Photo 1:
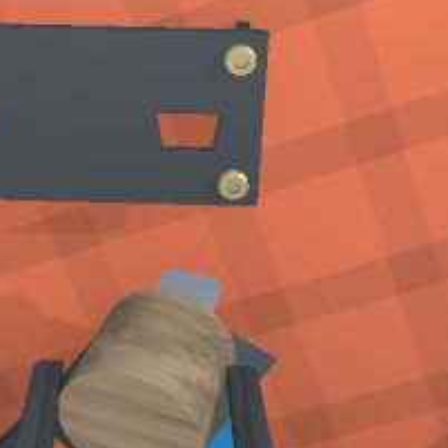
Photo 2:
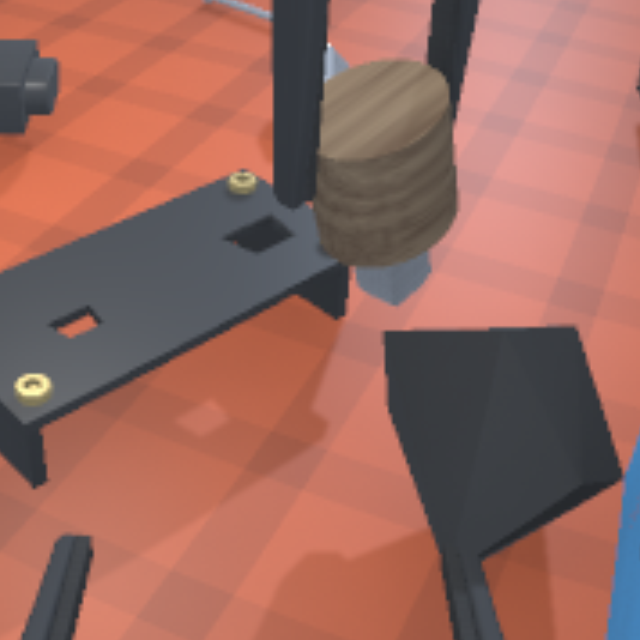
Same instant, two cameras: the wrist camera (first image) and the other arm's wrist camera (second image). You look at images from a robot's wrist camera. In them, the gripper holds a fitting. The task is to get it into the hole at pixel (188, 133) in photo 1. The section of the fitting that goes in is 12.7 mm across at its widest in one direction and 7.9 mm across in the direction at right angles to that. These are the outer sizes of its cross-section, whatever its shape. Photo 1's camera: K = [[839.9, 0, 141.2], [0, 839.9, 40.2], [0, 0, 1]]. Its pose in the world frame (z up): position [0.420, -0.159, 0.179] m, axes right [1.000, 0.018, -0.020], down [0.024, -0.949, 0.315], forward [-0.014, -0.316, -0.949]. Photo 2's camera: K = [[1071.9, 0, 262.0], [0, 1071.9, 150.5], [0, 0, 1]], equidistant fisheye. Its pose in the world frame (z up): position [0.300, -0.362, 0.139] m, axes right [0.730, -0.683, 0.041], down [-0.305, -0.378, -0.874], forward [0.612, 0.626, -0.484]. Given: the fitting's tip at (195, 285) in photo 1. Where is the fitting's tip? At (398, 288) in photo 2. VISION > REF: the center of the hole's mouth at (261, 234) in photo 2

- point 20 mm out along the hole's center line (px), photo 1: (191, 178)
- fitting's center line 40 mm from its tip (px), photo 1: (135, 414)
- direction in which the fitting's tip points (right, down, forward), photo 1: [0.32, -0.29, 0.90]
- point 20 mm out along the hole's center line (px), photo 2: (265, 148)
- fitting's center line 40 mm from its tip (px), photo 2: (375, 124)
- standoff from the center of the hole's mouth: 4.1 mm
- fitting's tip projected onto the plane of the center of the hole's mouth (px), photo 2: (396, 306)
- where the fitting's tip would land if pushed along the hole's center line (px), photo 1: (195, 274)

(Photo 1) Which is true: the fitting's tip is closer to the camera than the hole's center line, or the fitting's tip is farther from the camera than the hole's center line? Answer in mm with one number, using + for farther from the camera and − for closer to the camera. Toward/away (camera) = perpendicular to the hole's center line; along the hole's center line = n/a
34.1

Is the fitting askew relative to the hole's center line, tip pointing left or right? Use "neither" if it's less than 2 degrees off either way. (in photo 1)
right

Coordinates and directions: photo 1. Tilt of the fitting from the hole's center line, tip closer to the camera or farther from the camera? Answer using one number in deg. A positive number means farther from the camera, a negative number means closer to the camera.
2

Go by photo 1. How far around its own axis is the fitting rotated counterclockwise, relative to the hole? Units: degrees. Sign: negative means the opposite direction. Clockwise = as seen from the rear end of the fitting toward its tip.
-3

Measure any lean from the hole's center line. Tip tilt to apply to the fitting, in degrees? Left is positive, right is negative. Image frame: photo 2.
+11°

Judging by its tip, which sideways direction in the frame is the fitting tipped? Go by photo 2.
Right
